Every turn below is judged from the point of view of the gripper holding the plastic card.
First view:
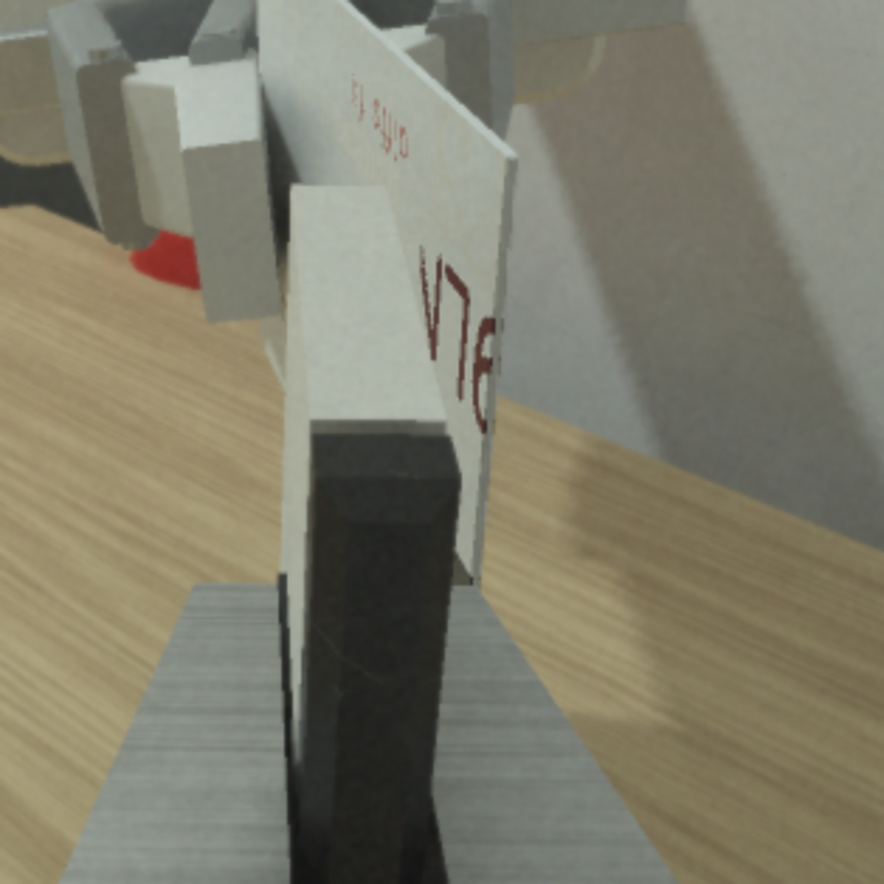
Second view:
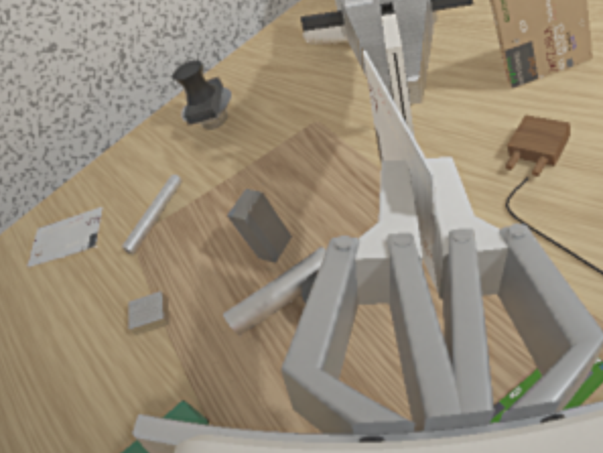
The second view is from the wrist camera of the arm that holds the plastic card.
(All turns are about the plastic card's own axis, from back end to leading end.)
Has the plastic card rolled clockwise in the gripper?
no
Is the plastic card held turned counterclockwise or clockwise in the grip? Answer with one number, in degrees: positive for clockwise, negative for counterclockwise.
-6
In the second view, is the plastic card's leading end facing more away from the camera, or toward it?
away
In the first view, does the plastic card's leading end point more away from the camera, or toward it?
toward
